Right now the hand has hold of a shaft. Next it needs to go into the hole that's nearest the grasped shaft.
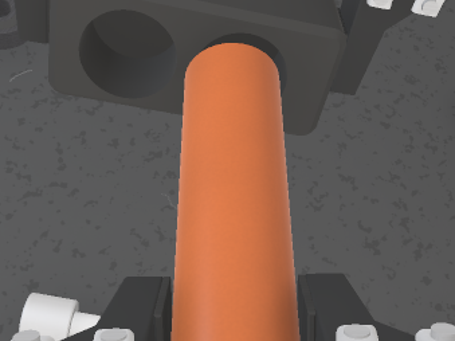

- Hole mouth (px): (239, 77)
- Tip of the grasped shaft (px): (232, 81)
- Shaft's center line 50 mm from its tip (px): (233, 212)
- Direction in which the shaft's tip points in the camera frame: [-0.01, -0.80, 0.60]
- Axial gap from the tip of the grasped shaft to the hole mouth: 4.3 mm
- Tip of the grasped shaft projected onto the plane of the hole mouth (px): (231, 74)
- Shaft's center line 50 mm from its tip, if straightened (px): (234, 187)

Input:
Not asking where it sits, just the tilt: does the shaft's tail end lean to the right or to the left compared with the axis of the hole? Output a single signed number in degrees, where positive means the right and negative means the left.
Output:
0

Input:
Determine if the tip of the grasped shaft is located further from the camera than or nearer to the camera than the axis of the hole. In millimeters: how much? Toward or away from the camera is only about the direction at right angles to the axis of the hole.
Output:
Nearer, 1.1 mm

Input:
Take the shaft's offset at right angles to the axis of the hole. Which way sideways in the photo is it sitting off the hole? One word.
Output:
left

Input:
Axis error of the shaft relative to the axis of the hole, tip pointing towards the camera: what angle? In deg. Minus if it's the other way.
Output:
+11

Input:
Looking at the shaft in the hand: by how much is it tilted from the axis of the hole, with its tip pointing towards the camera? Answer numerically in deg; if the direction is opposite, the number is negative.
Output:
+11
